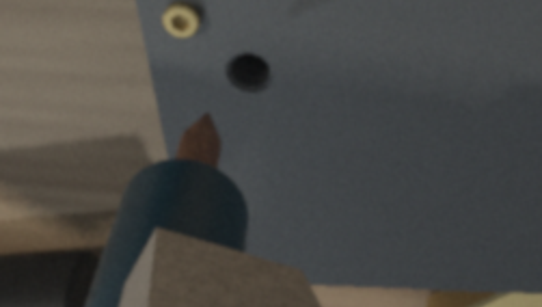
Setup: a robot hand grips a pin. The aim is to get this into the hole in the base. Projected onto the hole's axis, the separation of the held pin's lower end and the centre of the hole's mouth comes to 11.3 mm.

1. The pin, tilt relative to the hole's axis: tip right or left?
Left

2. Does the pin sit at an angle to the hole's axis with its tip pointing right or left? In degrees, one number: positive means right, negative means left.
-3

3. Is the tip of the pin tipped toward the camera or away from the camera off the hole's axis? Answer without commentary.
Away

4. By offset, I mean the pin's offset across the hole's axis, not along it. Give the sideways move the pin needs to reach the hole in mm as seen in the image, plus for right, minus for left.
+3 mm

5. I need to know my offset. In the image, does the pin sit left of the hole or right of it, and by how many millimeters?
Left of it, 3 mm

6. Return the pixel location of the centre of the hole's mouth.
(249, 72)

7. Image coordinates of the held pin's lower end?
(207, 115)

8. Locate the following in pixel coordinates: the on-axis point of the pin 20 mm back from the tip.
(185, 207)

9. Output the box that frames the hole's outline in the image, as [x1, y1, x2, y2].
[229, 55, 269, 89]

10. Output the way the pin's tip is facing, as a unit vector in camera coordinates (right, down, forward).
[0.14, -0.41, 0.90]

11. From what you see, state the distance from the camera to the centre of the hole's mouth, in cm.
14.2 cm

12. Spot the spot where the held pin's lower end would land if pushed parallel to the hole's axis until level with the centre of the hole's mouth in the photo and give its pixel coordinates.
(225, 61)

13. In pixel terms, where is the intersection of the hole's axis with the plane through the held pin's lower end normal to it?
(233, 127)
